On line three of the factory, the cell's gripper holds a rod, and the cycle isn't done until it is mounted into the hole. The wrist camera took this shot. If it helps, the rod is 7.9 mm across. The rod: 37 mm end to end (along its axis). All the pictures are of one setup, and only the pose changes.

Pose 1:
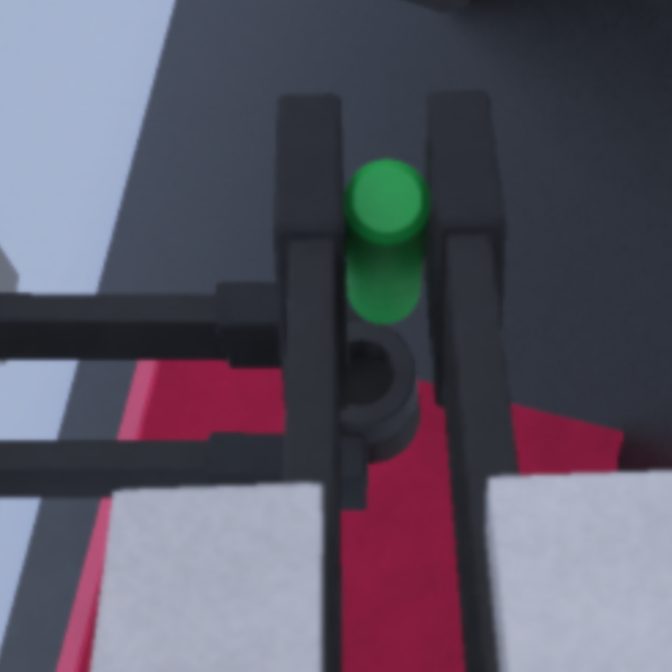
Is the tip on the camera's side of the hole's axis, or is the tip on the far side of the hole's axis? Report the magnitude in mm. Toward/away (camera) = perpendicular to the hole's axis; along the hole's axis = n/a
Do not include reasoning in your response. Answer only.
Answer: 2 mm to the far side
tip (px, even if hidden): [383, 290]
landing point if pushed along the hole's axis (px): [392, 347]
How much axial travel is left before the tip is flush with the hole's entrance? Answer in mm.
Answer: Hard to tell from nearly end-on: about 19 to 41 mm. A side view would settle it.

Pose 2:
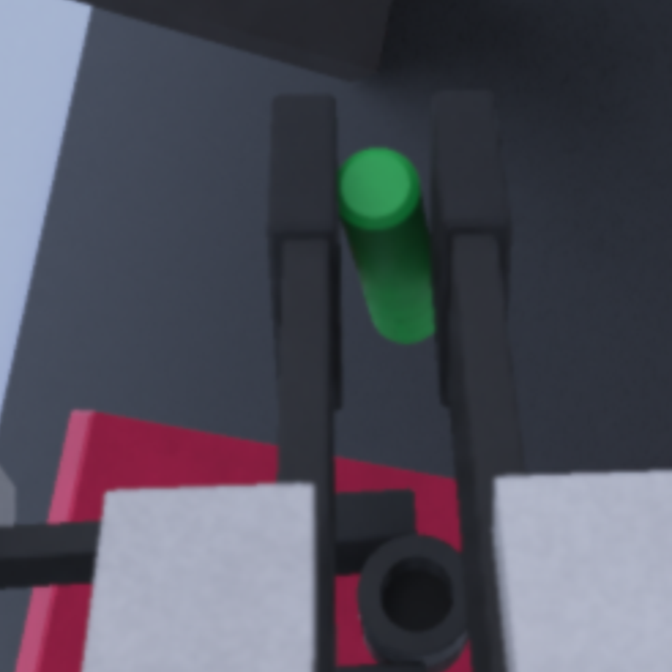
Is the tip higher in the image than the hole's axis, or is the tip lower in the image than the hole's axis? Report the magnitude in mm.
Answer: 28 mm higher
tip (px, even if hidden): [407, 311]
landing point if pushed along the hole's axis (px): [407, 354]
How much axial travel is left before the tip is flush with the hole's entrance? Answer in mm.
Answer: Hard to tell from nearly end-on: about 11 to 32 mm. A side view would settle it.

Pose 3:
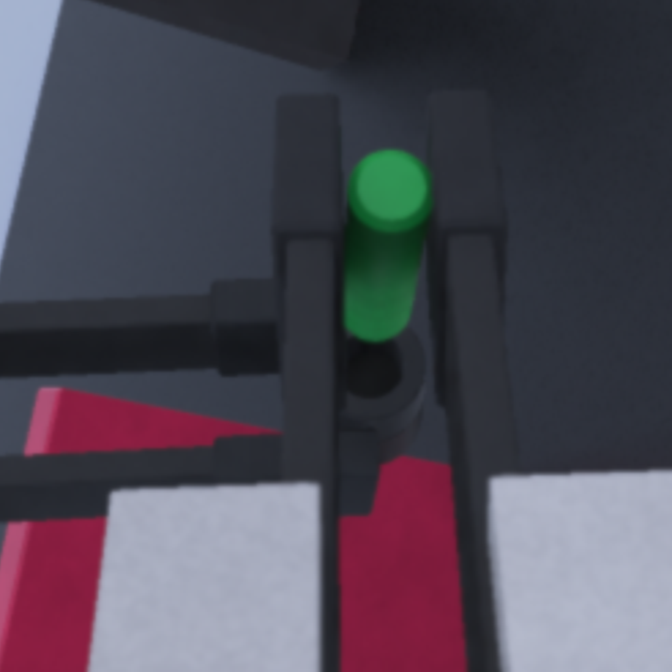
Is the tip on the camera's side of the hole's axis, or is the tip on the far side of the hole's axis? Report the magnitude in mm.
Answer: 1 mm to the far side
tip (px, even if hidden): [374, 308]
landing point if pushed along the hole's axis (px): [374, 354]
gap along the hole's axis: 17 mm

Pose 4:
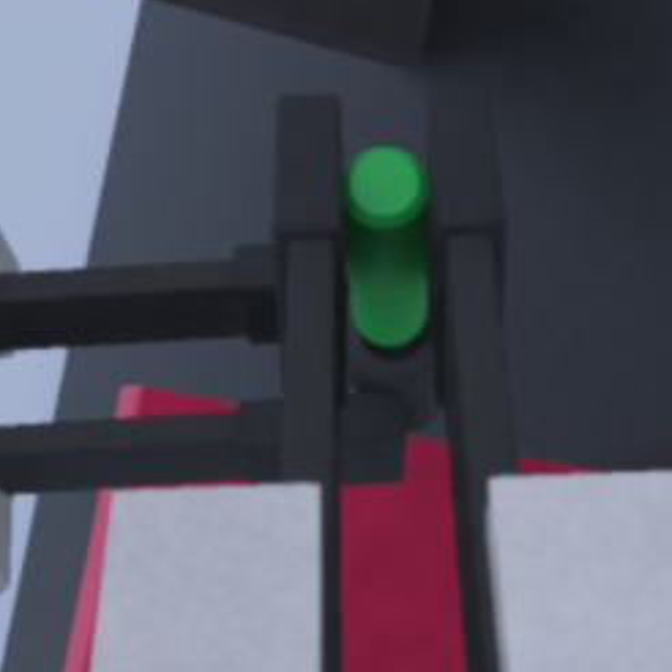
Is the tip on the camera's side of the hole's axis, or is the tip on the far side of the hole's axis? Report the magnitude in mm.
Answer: 2 mm to the camera's side
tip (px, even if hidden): [389, 313]
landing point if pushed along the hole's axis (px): [393, 347]
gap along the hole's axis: 12 mm

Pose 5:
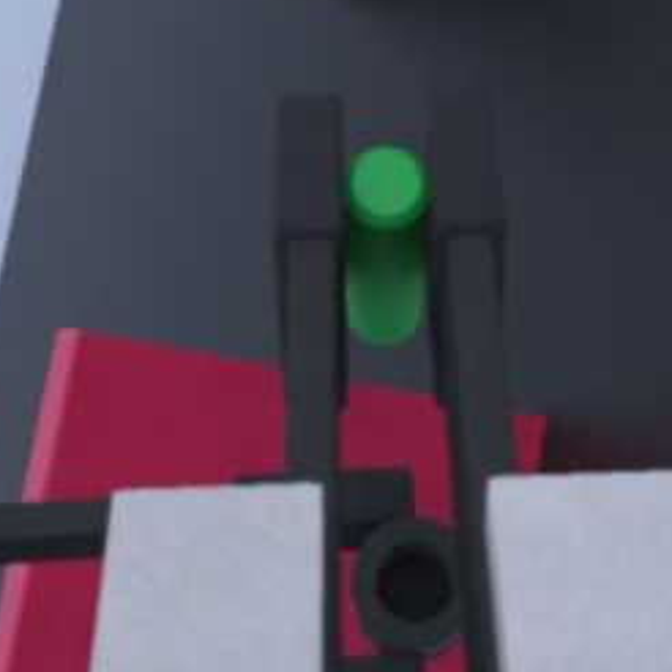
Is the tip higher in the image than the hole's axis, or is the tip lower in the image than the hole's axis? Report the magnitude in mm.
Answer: 29 mm higher
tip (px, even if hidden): [384, 313]
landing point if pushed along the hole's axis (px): [384, 314]
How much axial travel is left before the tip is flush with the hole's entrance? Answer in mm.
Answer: Hard to tell from nearly end-on: about 0 to 15 mm. A side view would settle it.

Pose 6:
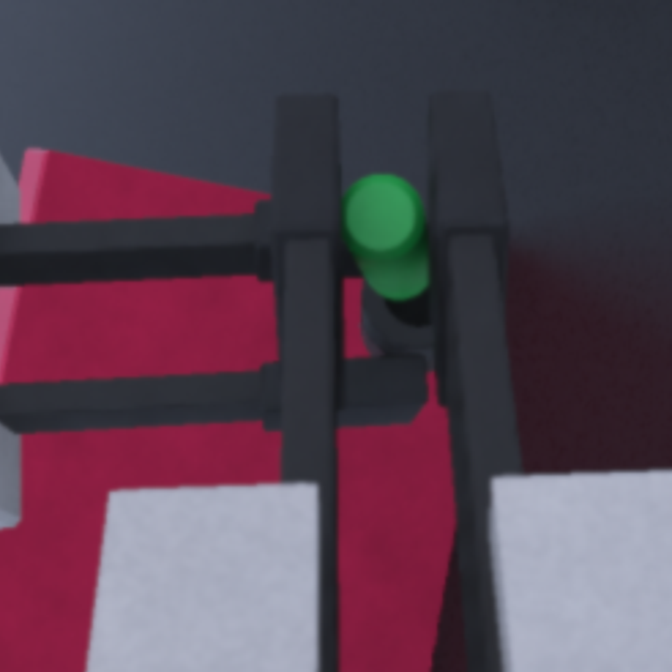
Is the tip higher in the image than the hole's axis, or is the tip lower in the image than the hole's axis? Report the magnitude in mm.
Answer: 1 mm higher
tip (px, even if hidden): [399, 264]
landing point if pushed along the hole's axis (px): [396, 281]
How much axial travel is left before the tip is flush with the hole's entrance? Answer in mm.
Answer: Hard to tell from nearly end-on: about 5 to 26 mm. A side view would settle it.

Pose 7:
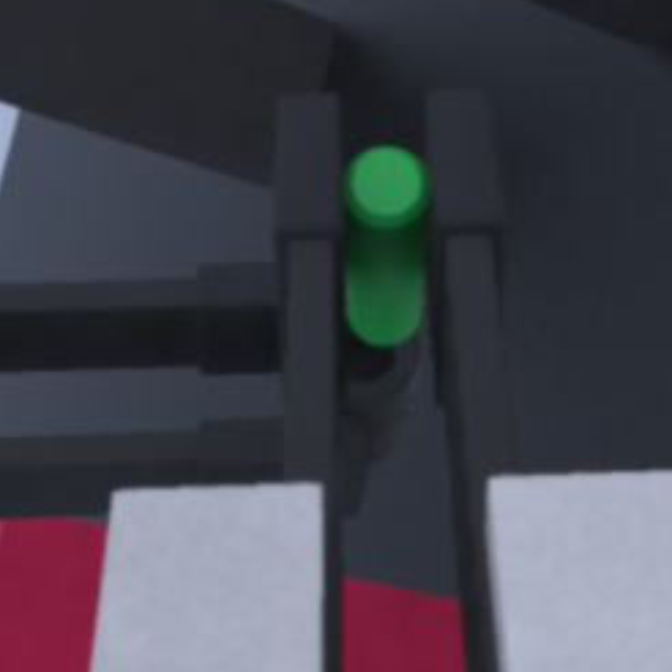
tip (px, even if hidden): [384, 313]
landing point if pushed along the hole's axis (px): [381, 348]
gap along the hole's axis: 10 mm
